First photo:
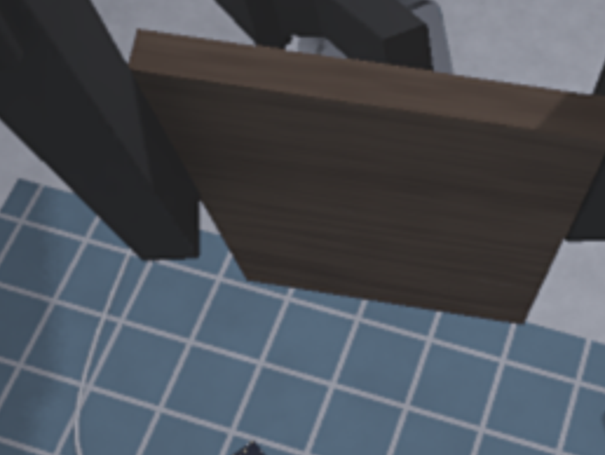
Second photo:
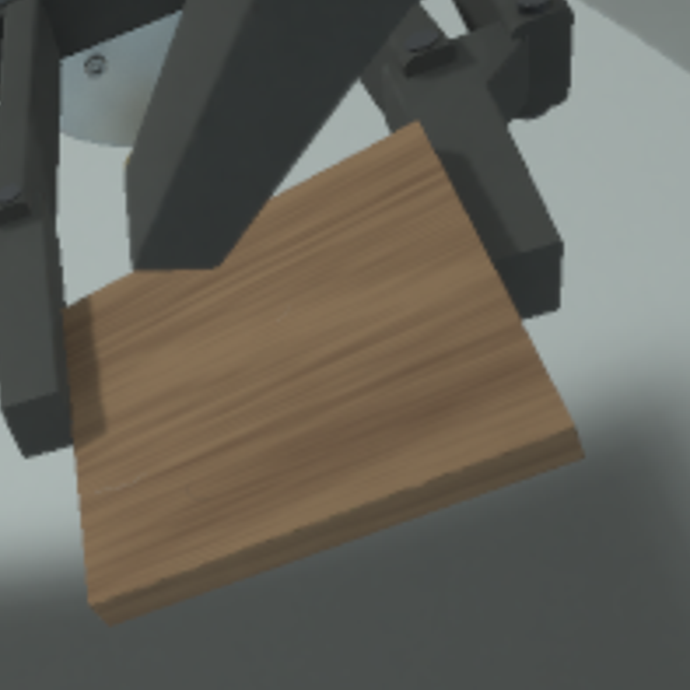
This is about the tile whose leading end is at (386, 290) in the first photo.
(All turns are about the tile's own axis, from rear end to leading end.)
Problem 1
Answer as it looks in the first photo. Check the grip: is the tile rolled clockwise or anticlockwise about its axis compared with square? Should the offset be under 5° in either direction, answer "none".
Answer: clockwise
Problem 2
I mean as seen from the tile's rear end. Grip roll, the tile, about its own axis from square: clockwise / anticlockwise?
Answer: clockwise
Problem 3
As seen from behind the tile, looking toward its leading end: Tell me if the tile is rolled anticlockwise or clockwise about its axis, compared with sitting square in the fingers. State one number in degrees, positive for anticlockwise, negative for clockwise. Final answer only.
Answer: -12
